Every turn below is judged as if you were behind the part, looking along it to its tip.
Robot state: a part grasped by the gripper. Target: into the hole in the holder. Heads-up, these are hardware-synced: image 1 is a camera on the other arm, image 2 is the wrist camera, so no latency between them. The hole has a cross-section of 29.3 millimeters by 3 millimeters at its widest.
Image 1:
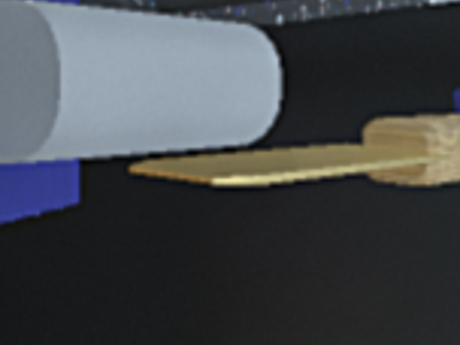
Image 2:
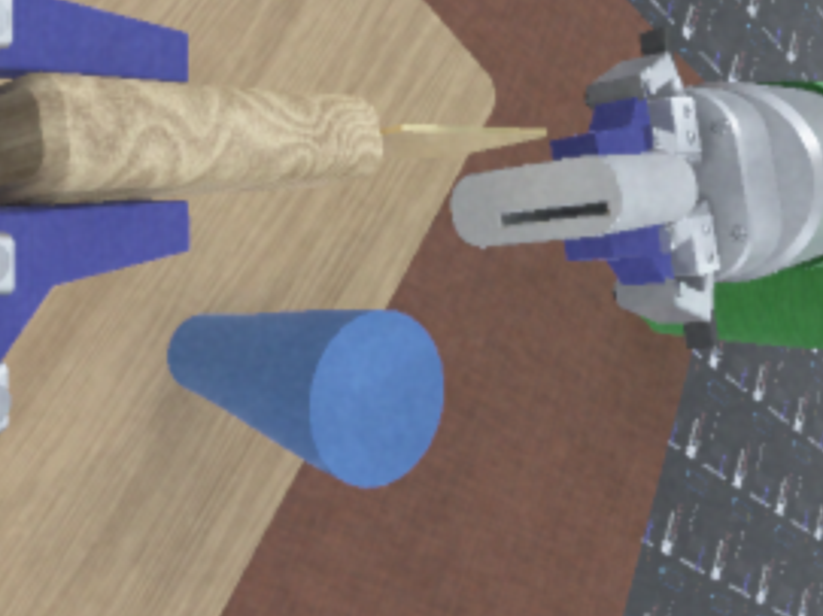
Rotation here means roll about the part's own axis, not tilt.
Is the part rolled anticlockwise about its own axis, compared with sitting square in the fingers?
Yes
